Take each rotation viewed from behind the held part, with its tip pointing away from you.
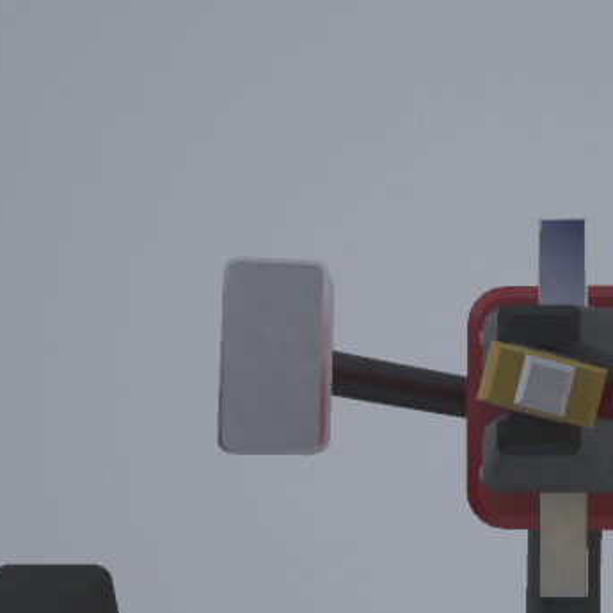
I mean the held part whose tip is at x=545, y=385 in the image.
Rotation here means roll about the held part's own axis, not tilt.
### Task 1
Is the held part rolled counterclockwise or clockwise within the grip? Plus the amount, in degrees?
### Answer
Counterclockwise, 14.1°

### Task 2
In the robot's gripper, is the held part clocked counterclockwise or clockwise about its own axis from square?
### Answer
Counterclockwise
